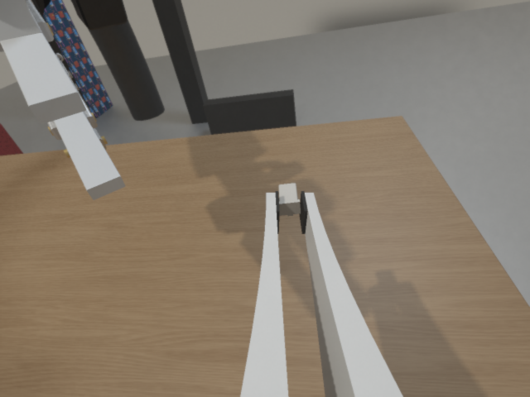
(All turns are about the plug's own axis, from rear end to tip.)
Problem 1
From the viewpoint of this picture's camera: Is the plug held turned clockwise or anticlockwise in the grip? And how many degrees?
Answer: anticlockwise, 9°
